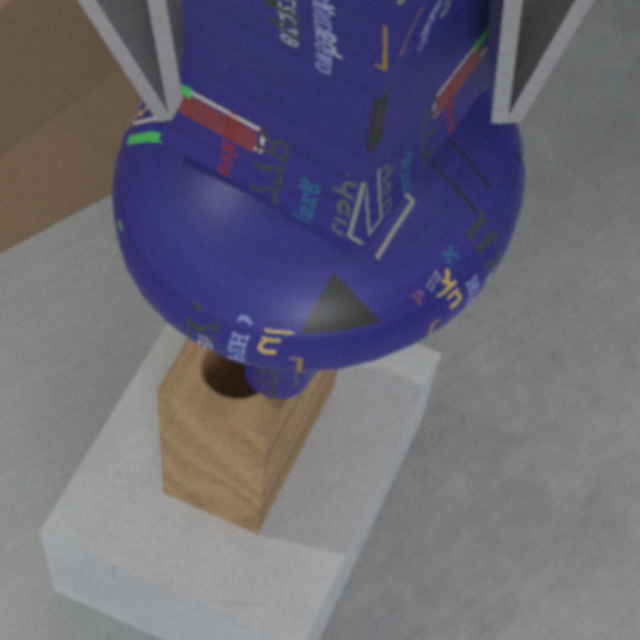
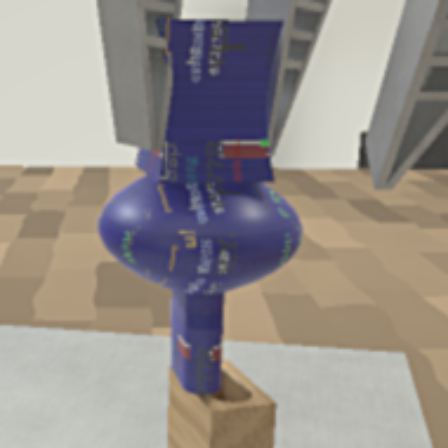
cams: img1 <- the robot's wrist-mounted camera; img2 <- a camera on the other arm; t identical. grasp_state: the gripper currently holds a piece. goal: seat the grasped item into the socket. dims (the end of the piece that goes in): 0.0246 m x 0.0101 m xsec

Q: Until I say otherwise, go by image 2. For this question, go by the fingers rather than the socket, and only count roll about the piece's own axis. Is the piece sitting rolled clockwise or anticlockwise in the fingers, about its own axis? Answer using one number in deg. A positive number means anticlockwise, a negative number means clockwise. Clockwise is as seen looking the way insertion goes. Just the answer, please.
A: -30
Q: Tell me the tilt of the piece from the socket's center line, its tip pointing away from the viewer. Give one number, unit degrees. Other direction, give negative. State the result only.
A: 0
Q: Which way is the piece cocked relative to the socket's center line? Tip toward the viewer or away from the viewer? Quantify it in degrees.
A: 0°
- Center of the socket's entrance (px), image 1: (258, 329)
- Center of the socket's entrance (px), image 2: (219, 383)
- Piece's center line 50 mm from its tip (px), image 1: (329, 127)
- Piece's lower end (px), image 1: (303, 338)
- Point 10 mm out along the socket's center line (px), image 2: (221, 348)
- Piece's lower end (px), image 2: (194, 377)
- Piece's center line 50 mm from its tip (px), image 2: (200, 189)
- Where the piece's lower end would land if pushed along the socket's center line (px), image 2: (194, 386)
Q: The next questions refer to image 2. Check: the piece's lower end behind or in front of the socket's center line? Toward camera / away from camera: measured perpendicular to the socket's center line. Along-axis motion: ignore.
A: In front
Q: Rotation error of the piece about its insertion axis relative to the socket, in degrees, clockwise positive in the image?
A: +7
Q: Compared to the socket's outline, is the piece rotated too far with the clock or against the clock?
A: with
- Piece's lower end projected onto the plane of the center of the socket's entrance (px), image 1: (302, 346)
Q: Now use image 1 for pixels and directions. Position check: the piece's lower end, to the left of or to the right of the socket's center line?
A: Right
